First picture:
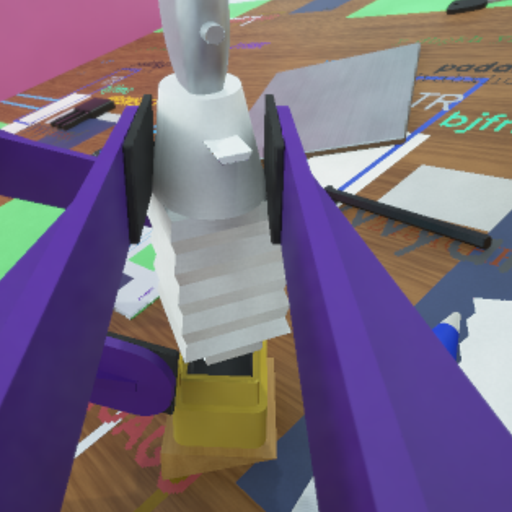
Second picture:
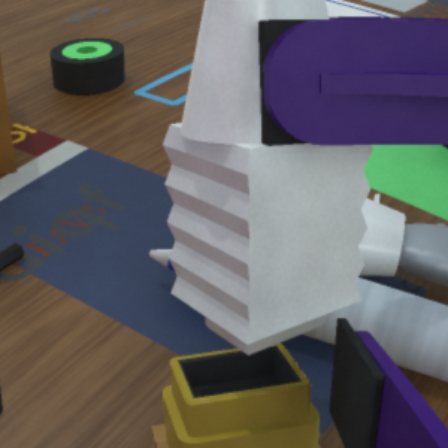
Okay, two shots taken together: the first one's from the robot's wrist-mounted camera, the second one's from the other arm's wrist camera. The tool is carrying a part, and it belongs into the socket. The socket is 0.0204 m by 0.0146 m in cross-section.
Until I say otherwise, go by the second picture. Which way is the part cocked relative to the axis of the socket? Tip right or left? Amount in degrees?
Left, 1 deg
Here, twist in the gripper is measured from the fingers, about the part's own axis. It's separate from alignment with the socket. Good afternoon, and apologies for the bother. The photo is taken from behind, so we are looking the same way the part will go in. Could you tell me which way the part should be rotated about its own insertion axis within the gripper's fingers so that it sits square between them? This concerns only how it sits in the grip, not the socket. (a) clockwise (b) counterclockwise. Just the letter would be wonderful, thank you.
a
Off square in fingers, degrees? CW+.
-19°
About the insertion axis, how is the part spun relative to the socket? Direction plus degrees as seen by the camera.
CCW 21°
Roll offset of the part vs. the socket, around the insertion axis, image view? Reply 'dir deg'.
ccw 21
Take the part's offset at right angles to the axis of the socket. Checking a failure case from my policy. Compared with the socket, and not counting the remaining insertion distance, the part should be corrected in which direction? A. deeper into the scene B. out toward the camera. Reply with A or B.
B
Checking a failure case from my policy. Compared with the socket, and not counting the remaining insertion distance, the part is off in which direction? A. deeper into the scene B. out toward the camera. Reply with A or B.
A
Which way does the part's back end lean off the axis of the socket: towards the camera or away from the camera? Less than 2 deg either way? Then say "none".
Towards
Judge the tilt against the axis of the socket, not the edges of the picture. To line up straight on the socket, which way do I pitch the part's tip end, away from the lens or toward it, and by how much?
Toward the lens, 4°
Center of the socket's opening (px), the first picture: [222, 344]
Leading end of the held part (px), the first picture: [221, 332]
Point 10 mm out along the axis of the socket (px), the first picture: [222, 312]
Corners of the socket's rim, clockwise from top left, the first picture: [197, 316], [251, 318], [250, 374], [189, 372]
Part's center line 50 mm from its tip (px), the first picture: [204, 140]
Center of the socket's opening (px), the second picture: [238, 370]
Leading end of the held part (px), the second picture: [265, 326]
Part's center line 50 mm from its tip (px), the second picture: [267, 68]
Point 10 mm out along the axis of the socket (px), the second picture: [237, 325]
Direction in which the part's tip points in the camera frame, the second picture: [0.04, 0.83, 0.55]
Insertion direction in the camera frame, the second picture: [0.05, 0.87, 0.50]
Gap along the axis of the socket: 8.7 mm
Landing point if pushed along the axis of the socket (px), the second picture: [265, 365]
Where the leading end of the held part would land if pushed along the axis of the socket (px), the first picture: [222, 360]
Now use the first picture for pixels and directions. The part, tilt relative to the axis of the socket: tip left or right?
Right
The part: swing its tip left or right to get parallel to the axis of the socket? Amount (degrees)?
Left, 4 deg
